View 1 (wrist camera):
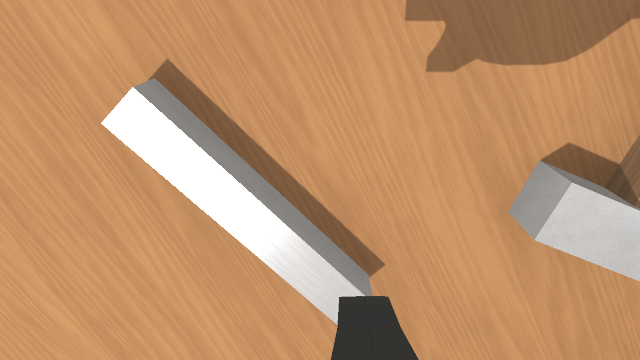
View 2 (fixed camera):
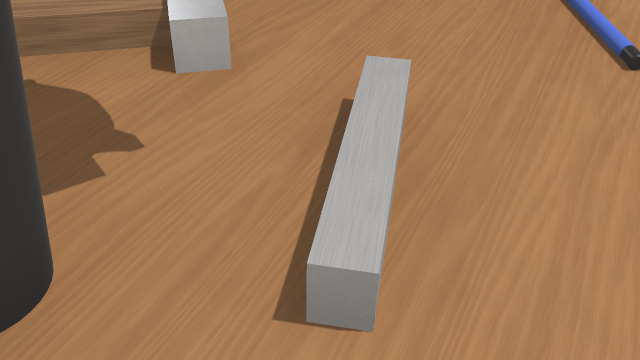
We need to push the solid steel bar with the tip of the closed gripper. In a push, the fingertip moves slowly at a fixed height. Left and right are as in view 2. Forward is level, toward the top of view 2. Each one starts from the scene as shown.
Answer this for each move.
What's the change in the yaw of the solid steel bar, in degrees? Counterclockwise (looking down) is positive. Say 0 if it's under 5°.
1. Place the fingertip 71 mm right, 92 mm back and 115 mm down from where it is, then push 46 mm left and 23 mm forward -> -19
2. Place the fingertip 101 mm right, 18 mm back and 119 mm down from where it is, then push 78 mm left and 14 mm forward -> 33
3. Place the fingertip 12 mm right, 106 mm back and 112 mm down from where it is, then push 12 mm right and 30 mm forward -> 0
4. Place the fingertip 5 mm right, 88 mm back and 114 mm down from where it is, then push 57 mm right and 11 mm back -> 23
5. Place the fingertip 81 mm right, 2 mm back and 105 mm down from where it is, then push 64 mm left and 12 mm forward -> 36
